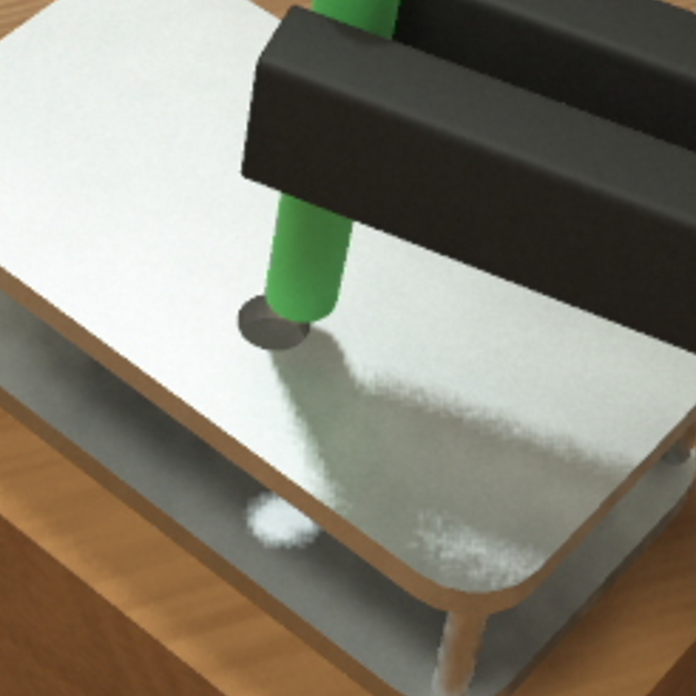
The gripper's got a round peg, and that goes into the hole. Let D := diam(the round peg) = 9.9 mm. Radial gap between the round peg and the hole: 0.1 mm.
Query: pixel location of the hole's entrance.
(273, 321)
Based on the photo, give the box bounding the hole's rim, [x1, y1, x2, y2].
[236, 293, 310, 350]
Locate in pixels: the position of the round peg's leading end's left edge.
(264, 288)
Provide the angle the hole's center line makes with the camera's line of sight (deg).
39 degrees
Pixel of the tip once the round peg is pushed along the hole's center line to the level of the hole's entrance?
(297, 330)
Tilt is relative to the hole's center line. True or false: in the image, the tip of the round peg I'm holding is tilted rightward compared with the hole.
False
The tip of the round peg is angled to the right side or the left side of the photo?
It is angled to the left side.
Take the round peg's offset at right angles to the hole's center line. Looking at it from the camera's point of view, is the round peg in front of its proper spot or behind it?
front
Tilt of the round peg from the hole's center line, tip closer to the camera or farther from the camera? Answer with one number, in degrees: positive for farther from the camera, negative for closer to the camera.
1
